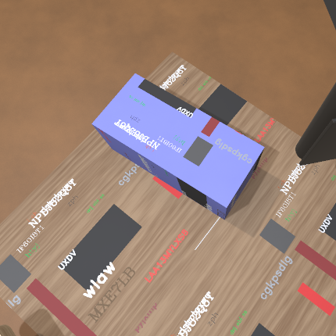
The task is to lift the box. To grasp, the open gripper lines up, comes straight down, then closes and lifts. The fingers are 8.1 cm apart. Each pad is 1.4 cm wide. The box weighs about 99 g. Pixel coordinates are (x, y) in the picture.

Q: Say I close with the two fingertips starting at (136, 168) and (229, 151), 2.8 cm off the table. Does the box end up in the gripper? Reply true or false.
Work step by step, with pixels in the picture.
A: Way in: a finger hits the box at (229, 131).
Answer: false
